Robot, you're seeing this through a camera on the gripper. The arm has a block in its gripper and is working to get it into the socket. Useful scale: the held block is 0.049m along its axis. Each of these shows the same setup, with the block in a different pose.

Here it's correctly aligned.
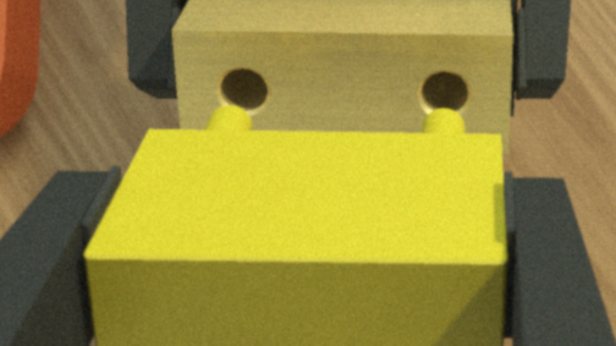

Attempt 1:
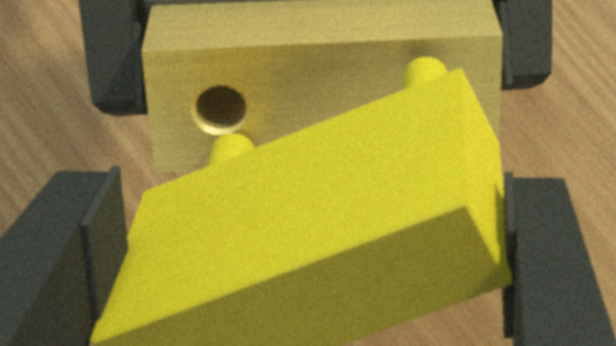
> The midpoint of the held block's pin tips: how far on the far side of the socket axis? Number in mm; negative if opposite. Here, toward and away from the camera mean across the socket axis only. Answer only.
+0.3
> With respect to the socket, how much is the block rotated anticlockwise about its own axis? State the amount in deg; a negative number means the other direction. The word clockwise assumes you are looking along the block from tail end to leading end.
+24.6
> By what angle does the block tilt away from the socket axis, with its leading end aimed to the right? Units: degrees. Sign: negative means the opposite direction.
+6.1
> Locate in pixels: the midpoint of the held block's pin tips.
(328, 112)

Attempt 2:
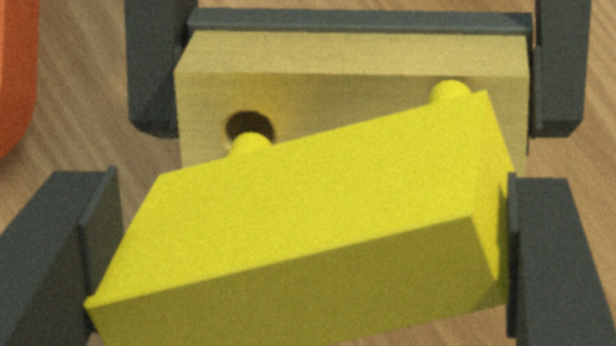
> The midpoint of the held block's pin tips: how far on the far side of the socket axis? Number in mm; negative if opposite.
-2.8
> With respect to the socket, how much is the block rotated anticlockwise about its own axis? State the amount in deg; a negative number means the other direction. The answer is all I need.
+18.7
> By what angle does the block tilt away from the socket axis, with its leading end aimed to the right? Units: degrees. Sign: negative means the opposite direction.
+3.3
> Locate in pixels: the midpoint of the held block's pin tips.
(350, 124)

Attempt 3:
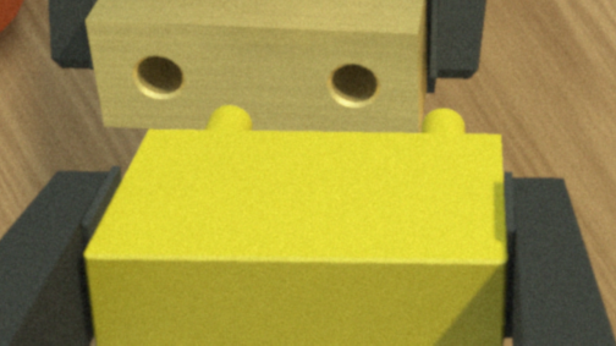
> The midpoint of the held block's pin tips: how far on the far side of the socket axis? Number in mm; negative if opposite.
-8.0
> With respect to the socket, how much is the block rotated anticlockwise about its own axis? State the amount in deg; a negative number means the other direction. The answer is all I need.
0.0
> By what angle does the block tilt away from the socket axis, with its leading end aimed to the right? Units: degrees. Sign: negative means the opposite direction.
-0.3
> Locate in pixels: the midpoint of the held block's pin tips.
(337, 124)

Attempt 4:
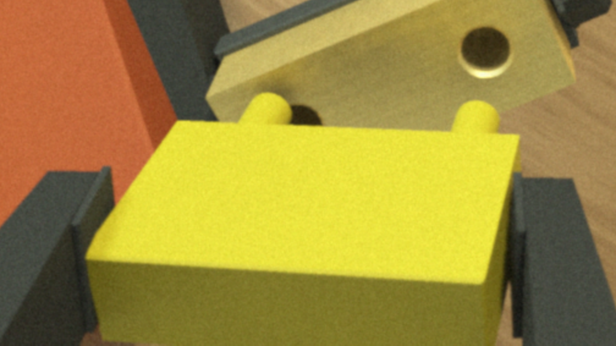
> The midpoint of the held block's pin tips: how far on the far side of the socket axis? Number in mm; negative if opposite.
+2.0
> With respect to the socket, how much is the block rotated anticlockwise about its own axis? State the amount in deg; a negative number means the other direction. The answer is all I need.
-21.3
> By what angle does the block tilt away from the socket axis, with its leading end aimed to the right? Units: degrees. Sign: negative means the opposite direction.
+8.5
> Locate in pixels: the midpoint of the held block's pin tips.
(373, 113)

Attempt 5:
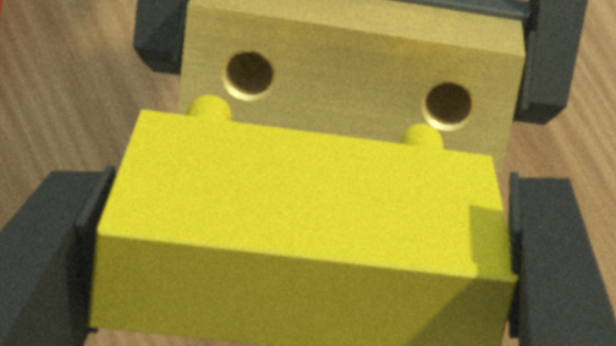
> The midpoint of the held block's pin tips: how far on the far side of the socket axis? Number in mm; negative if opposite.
+2.3
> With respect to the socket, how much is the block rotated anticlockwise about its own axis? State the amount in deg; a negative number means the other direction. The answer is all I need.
-1.5
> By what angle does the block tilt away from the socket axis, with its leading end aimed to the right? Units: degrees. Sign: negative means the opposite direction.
-4.9
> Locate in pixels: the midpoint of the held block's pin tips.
(316, 127)

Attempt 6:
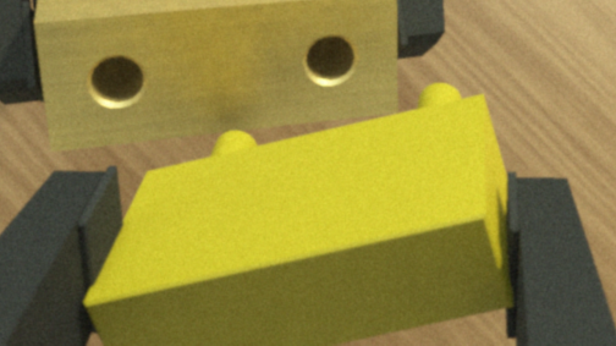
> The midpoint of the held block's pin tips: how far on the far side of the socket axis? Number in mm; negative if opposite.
+10.4
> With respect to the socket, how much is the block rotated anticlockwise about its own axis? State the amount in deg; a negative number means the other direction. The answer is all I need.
+15.4
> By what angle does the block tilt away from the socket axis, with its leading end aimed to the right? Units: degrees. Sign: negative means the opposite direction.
+15.2
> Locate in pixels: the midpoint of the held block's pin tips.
(337, 124)
